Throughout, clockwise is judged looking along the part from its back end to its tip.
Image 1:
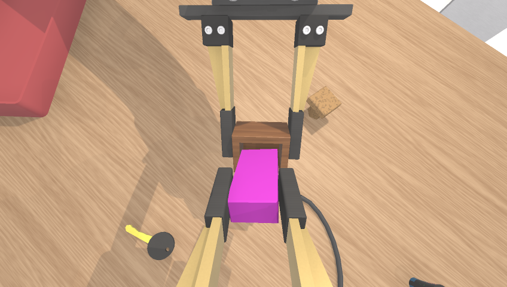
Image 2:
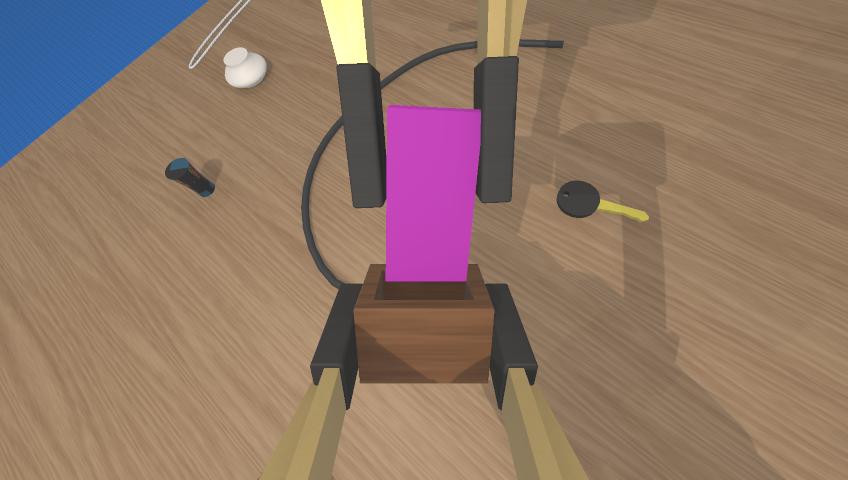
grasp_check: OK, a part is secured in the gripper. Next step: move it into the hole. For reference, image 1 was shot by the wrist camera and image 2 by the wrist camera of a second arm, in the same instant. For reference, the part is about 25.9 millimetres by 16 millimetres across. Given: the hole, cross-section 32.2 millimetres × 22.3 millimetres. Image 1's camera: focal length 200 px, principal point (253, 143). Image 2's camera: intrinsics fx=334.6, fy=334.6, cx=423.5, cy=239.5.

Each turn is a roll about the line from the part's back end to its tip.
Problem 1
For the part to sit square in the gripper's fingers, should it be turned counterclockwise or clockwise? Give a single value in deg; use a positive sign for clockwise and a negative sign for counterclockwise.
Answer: 5

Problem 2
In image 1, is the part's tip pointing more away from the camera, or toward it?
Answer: away
